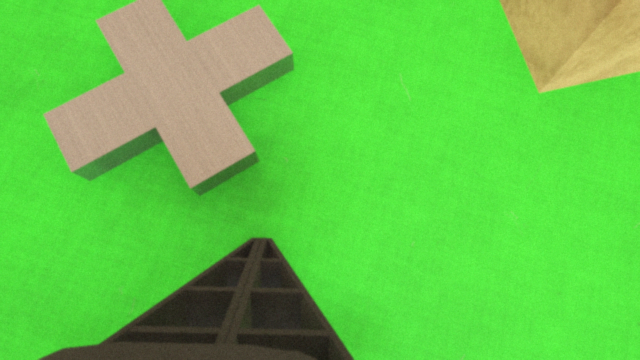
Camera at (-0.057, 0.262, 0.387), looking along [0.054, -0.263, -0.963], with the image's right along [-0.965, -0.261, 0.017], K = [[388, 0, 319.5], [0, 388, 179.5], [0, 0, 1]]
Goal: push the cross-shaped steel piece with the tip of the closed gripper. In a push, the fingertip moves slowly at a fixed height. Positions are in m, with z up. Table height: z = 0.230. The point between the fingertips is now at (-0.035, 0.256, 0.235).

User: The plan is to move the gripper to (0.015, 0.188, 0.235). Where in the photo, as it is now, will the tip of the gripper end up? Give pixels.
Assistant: (199, 73)

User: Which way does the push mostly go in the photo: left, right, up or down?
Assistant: up

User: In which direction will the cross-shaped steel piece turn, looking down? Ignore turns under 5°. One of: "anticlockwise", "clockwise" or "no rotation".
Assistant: anticlockwise
